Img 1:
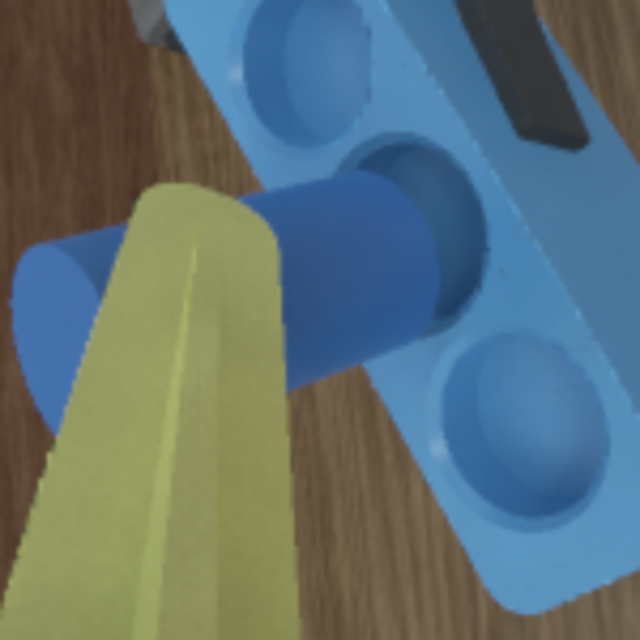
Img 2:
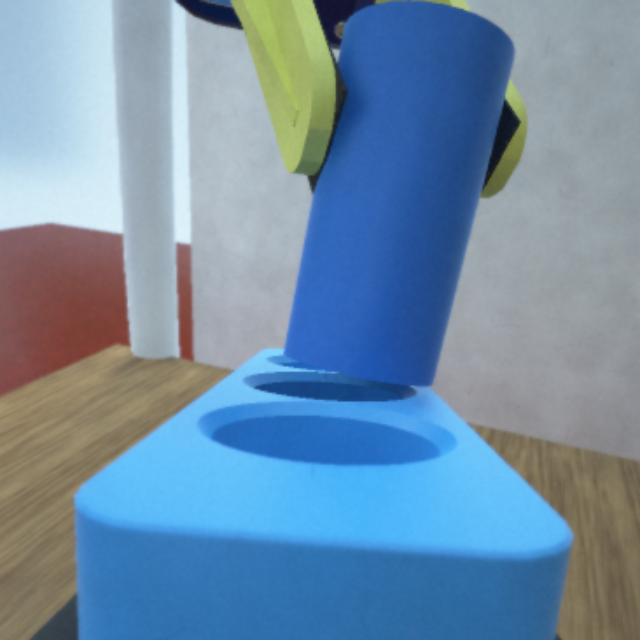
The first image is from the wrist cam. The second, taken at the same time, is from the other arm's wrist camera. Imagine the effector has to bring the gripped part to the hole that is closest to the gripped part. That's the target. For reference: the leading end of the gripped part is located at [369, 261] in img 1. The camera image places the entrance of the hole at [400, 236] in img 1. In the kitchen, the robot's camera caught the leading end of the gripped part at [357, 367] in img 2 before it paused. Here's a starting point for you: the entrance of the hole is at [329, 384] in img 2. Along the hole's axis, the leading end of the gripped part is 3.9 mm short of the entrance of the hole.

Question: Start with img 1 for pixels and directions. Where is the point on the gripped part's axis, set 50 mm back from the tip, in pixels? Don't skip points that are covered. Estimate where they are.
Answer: [128, 335]
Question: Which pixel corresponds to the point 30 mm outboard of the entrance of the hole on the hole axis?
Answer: [282, 260]
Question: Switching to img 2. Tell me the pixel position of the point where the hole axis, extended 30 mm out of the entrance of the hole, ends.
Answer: [340, 235]
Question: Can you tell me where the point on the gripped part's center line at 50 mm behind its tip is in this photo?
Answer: [413, 110]
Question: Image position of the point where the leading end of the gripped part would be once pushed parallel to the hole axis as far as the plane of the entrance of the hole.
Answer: [356, 385]
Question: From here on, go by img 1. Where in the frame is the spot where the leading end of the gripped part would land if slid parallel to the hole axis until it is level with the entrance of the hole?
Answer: [383, 258]
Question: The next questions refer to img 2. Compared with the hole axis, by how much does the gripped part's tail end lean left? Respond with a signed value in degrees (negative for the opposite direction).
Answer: -8
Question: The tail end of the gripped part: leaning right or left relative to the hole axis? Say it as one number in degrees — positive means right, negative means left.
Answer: 8
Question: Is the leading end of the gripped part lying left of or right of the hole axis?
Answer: Right
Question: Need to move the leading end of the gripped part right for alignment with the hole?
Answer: No
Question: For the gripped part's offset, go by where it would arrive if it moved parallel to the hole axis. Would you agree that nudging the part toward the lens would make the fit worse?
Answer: No
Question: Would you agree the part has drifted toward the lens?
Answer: No
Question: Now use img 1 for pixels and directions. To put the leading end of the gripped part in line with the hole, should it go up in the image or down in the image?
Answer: Up
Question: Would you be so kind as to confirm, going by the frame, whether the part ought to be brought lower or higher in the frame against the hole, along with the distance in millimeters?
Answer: Higher, 3.2 mm
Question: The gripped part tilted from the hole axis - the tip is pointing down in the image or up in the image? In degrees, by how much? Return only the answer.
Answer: Up, 3 degrees
